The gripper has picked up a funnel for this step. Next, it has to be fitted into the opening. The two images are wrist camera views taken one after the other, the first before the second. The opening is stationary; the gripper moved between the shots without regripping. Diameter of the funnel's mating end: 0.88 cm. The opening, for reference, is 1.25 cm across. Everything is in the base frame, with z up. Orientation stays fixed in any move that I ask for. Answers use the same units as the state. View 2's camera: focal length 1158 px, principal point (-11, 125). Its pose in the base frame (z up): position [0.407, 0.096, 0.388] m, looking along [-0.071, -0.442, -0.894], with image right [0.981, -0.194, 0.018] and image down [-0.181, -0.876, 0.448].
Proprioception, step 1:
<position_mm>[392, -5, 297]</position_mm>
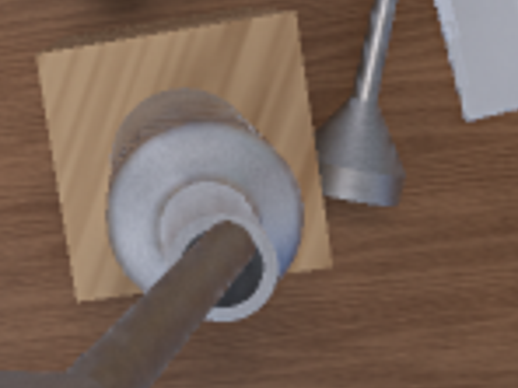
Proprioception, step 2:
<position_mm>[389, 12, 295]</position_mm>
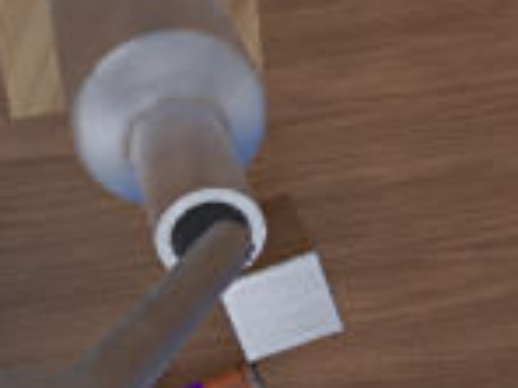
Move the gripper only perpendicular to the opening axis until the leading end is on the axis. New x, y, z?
[388, 6, 295]
